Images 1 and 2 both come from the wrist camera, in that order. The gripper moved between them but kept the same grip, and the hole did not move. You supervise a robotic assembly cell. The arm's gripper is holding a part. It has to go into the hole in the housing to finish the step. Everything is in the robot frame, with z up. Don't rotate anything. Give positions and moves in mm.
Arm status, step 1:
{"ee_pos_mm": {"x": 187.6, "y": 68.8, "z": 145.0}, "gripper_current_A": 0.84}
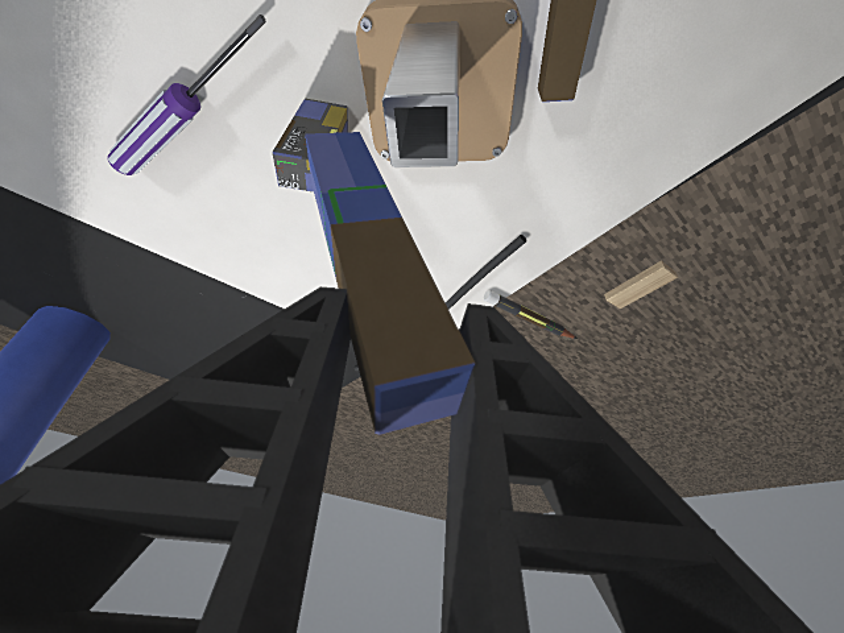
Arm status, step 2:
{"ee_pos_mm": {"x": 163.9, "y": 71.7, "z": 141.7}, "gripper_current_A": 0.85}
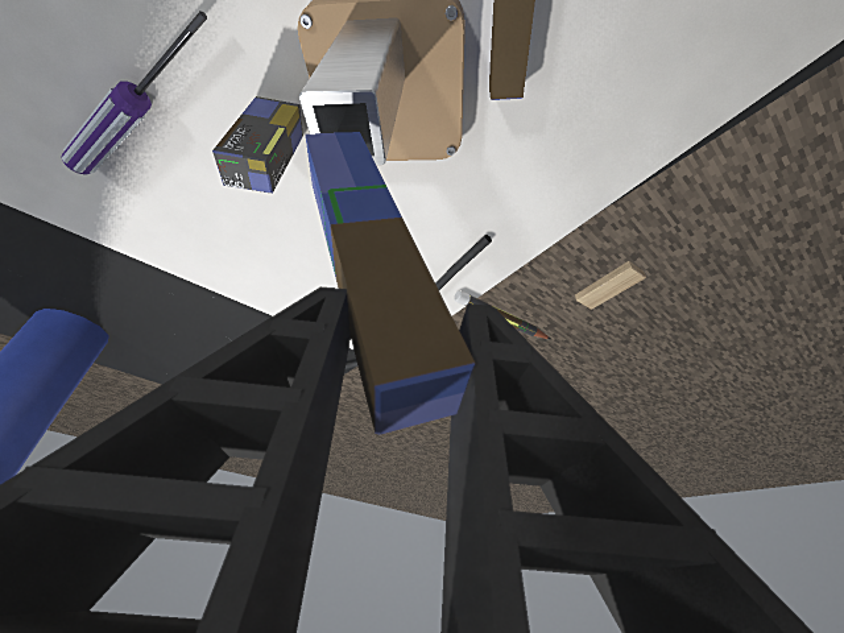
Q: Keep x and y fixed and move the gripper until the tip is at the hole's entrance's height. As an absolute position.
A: {"x": 163.9, "y": 71.7, "z": 126.4}
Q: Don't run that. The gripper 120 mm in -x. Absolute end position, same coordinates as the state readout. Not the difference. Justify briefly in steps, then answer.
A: Now at {"x": 163.9, "y": 71.7, "z": 141.7}
Move by {"x": -120.0, "y": 0.0, "z": 0.0}
x: 163.9 - 120.0 = 43.9
y: 71.7 + 0.0 = 71.7
z: 141.7 + 0.0 = 141.7
Answer: {"x": 43.9, "y": 71.7, "z": 141.7}
